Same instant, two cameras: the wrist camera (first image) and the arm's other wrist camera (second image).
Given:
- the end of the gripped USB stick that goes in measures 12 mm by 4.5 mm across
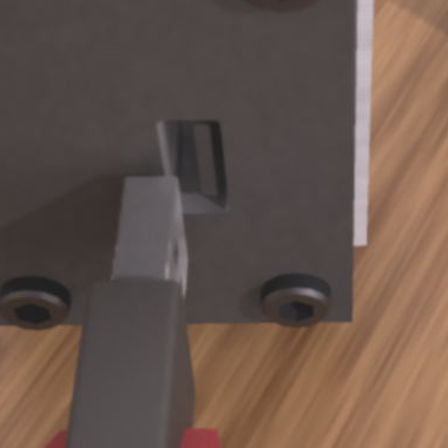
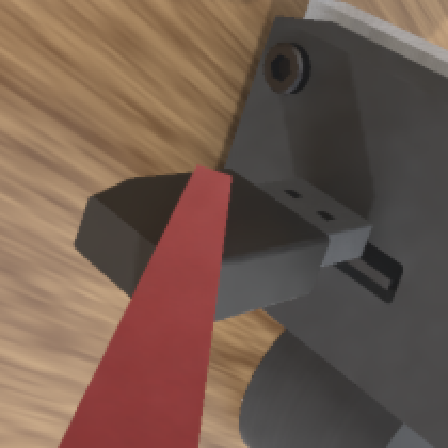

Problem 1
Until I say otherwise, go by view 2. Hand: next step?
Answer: Shift the gripped USB stick 5.6 mm toward the bottom of the picture and 1.5 mm toward the viewer. Then slide it straight in.
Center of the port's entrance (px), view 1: (194, 168)
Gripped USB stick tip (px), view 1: (157, 218)
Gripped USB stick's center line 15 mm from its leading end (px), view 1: (141, 368)
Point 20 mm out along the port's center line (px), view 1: (179, 377)
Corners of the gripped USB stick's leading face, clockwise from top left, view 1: (124, 174), (177, 174), (188, 260), (138, 260)
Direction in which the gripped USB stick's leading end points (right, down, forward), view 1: [0.00, -0.73, 0.68]
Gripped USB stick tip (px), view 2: (330, 216)
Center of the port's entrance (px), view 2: (358, 258)
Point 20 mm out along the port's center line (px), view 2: (247, 283)
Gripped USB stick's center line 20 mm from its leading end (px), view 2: (221, 237)
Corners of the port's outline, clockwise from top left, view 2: (327, 214), (405, 266), (390, 306), (314, 251)
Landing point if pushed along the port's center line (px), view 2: (339, 214)
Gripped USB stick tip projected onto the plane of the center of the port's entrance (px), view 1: (159, 201)
